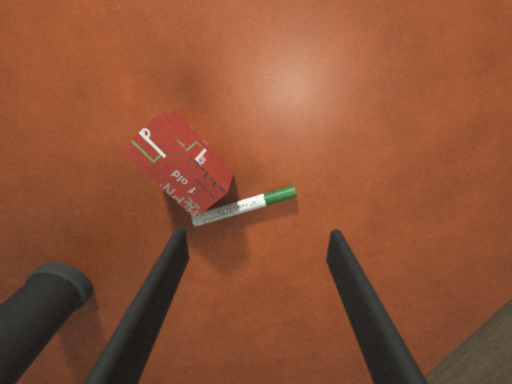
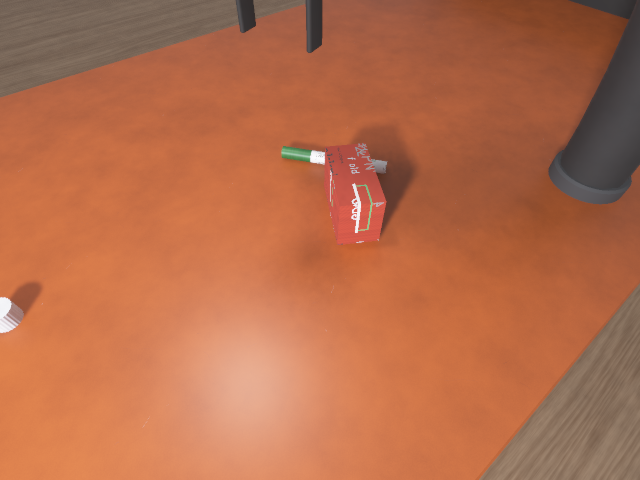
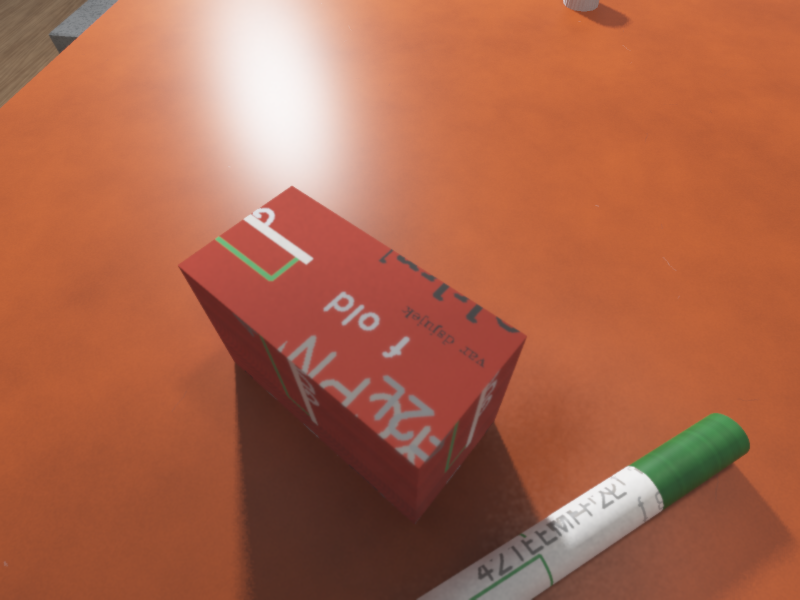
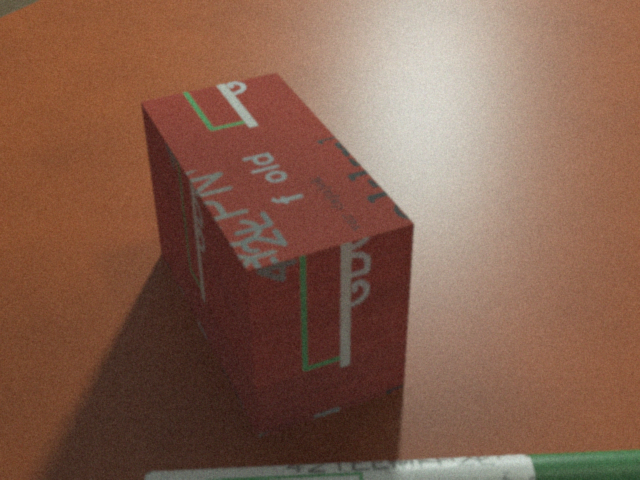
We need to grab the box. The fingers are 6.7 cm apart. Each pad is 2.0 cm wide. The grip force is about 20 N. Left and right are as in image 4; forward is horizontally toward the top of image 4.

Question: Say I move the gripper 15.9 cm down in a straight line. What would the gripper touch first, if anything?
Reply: Nothing
